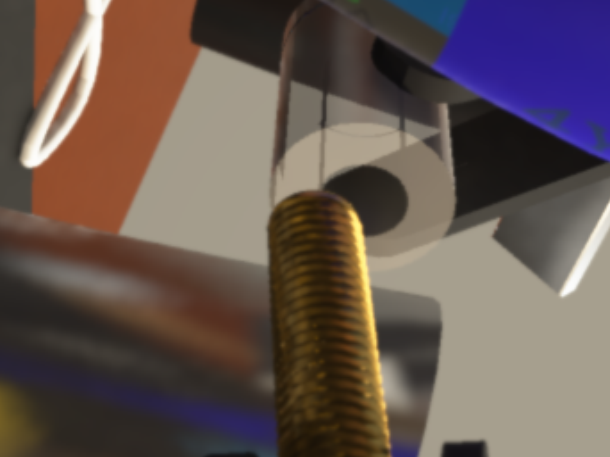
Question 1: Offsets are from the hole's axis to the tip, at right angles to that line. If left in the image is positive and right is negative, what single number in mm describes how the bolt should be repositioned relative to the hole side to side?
-5.5 mm
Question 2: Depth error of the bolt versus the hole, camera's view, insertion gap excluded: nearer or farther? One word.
nearer
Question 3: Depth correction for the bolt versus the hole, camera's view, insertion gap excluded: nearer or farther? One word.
farther
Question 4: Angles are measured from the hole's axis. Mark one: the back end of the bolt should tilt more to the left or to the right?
left
